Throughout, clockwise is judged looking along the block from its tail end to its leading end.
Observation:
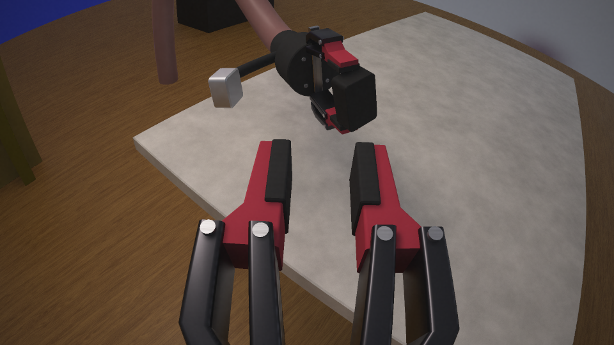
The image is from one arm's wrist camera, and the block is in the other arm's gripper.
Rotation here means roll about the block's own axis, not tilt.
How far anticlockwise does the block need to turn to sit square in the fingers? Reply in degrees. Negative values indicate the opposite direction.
9.0
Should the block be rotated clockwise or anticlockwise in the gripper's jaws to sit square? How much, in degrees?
anticlockwise, 9.0°
